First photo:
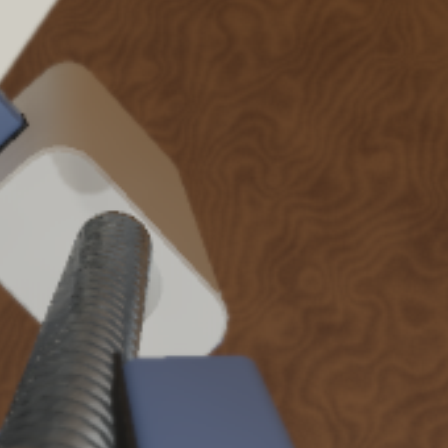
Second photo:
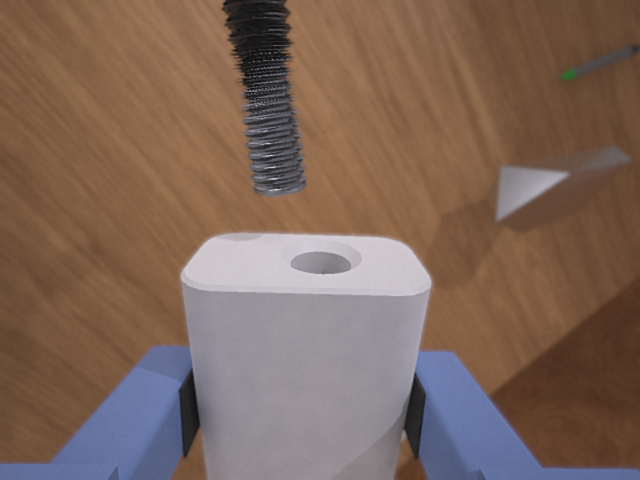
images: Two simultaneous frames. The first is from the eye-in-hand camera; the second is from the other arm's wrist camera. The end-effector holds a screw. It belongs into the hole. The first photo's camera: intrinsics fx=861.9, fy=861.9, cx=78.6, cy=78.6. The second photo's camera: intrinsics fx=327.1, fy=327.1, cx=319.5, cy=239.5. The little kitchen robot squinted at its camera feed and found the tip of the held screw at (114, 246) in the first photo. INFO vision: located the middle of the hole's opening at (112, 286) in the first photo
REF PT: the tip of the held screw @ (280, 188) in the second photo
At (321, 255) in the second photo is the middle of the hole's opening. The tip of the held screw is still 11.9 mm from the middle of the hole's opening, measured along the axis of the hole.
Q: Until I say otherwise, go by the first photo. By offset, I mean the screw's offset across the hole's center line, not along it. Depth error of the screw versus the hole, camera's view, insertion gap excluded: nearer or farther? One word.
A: nearer
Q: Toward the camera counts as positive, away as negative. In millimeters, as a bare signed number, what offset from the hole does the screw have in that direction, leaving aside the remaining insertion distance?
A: 12.1
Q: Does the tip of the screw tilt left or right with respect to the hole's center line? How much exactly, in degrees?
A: right, 7°
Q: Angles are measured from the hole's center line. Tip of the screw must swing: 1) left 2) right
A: 1
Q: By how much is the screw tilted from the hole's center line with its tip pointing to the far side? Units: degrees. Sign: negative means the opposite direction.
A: +3
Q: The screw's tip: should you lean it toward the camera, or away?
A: toward
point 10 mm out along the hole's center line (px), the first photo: (114, 314)
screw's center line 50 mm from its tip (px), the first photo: (65, 431)
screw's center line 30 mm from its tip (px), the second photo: (258, 21)
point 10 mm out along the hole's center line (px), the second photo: (323, 208)
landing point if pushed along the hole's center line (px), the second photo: (280, 239)
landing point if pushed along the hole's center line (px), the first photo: (112, 218)
